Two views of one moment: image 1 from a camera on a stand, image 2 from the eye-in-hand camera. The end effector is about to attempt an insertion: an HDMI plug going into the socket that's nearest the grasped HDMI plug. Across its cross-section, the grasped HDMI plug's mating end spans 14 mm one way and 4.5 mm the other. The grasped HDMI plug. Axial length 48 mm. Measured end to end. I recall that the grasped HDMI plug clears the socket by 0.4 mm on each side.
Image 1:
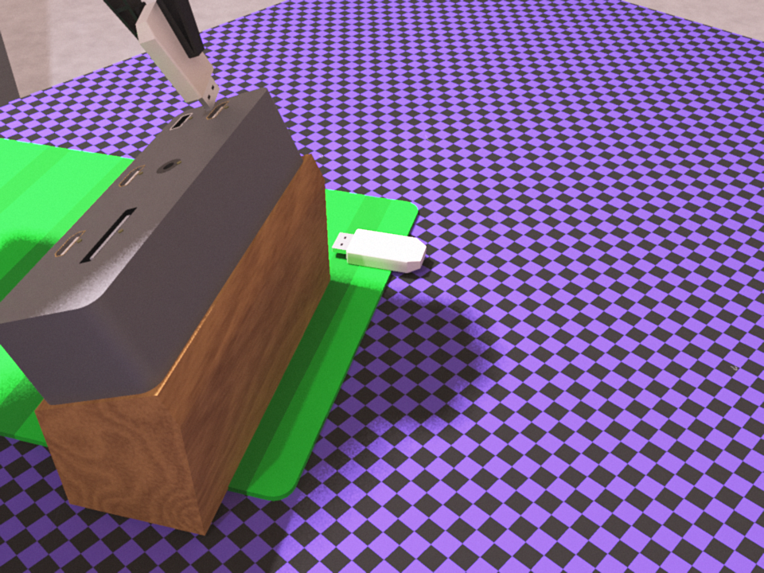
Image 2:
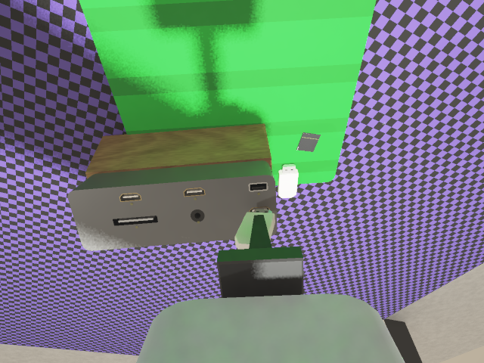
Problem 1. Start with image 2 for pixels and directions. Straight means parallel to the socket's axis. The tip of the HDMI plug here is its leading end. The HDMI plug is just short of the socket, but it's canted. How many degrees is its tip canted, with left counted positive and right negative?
-16°
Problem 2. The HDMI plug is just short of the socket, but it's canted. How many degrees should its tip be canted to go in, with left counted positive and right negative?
+16°
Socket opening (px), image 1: (216, 110)
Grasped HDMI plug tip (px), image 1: (212, 100)
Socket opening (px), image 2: (259, 210)
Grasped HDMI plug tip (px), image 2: (262, 211)
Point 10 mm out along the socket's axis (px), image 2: (260, 216)
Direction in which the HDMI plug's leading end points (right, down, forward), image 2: [0.24, -0.38, 0.90]
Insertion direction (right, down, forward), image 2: [-0.03, -0.35, 0.94]
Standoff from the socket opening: 4.1 mm
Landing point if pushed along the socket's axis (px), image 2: (262, 209)
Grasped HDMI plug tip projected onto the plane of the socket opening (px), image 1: (216, 109)
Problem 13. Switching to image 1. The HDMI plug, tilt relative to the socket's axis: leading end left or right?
Right
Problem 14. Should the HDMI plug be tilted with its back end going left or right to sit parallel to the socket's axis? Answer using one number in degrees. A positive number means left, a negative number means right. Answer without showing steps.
-8
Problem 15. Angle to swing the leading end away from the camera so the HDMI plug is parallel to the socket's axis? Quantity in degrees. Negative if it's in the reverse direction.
-13
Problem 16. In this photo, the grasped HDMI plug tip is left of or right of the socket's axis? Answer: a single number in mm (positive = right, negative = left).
0.4
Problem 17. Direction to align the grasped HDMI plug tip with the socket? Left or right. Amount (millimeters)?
Left, 0.4 mm
